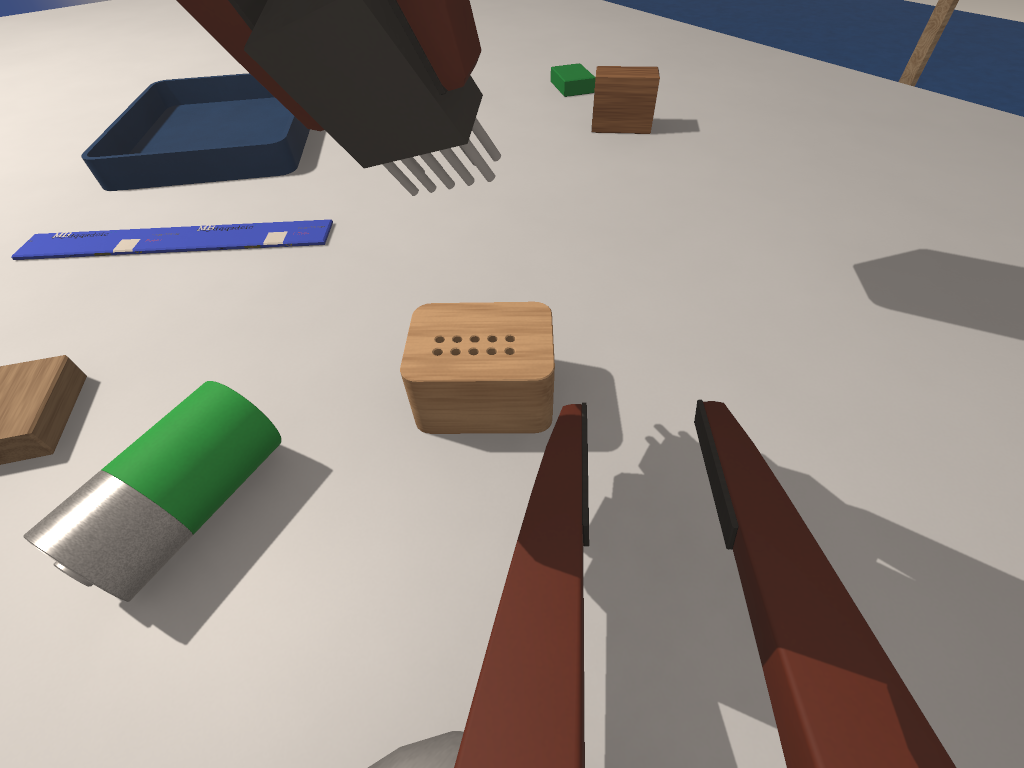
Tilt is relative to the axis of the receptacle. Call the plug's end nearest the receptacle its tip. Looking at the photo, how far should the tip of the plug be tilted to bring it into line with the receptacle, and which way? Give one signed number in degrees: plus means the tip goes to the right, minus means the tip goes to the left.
-28°

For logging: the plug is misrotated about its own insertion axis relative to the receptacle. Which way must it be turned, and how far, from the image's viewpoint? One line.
counterclockwise 19 degrees

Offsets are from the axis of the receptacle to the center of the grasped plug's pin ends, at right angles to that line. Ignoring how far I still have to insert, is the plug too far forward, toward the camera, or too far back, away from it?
It's too far back.

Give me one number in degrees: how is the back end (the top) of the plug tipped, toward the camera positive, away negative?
+14°
